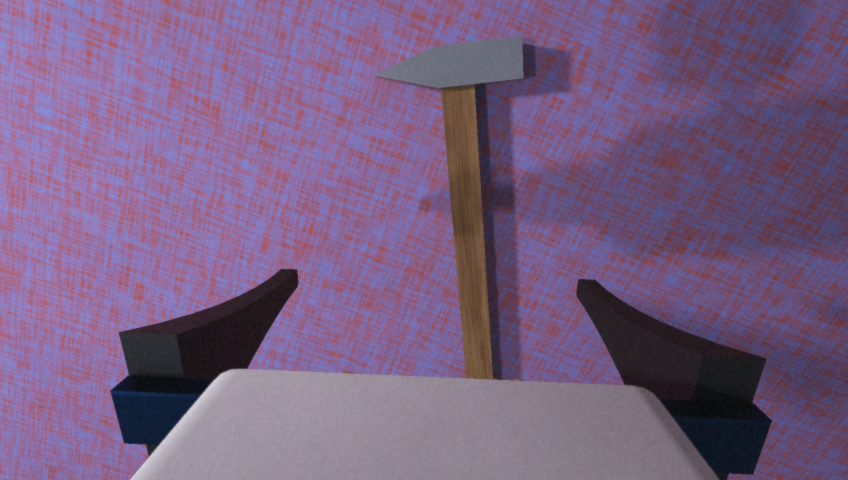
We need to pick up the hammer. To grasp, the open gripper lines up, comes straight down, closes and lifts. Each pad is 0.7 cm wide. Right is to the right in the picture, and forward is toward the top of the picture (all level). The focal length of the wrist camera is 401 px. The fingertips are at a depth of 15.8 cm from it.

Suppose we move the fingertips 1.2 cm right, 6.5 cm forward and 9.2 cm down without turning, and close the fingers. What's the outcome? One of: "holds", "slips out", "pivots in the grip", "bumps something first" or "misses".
holds
